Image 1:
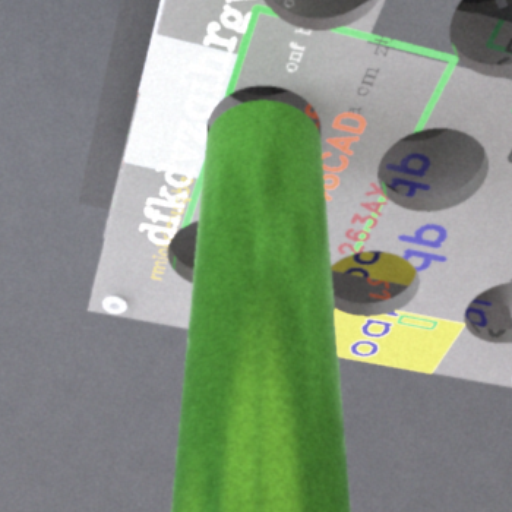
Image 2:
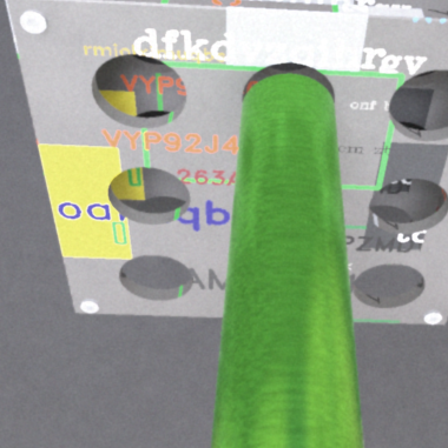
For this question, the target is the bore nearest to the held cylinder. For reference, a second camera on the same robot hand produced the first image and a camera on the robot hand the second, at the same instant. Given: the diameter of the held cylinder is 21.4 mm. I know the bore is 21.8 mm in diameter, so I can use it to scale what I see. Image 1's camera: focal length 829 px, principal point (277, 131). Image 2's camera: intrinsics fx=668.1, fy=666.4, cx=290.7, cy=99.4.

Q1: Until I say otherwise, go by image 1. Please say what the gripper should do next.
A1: It's lined up and straight, so slide it straight in.
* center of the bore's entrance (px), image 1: (263, 132)
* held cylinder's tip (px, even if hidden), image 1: (263, 140)
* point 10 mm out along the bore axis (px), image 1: (263, 167)
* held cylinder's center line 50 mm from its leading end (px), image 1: (262, 365)
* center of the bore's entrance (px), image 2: (288, 100)
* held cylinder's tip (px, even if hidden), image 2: (288, 106)
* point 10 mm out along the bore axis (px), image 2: (288, 127)
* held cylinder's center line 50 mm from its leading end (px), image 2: (287, 285)
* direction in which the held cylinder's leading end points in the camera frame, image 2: [0.00, -0.62, 0.79]
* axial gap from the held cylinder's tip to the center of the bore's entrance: 2.2 mm
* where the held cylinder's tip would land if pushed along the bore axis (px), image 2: (288, 100)
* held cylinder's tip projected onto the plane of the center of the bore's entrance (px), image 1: (263, 132)
